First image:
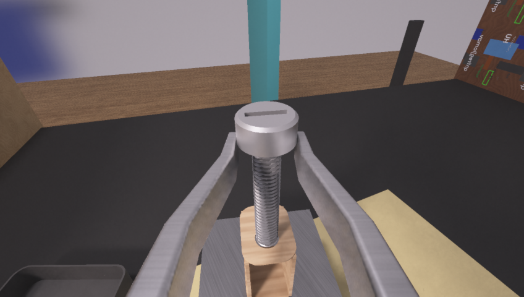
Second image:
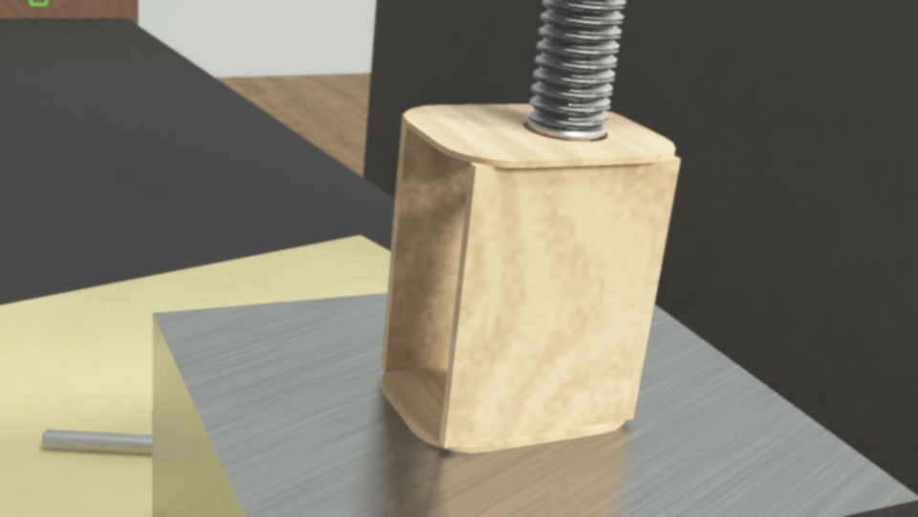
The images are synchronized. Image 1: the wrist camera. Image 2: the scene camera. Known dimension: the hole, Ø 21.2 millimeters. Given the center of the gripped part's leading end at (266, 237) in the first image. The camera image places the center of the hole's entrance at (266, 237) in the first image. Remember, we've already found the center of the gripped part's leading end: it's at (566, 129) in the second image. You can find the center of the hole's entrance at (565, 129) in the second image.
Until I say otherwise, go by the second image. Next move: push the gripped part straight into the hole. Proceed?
Yes. It's lined up and straight, so guide it straight in.
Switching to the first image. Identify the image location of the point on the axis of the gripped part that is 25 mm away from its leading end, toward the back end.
(266, 219)
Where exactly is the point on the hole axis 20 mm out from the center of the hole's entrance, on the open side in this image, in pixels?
(266, 223)
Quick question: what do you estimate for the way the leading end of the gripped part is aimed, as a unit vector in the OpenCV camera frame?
[0.01, 0.82, 0.58]
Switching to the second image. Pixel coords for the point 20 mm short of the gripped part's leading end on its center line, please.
(577, 48)
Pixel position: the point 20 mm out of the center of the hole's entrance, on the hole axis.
(577, 48)
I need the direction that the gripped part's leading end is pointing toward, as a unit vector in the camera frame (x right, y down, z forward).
[-0.10, 0.93, 0.37]
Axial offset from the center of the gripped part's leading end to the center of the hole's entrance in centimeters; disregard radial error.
0.0 cm
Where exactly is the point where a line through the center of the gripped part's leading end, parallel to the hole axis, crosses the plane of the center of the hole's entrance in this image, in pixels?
(566, 129)
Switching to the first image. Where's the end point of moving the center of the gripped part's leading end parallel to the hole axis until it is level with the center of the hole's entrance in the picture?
(266, 237)
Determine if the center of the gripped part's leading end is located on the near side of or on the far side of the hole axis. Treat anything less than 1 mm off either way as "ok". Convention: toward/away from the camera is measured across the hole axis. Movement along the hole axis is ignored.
ok
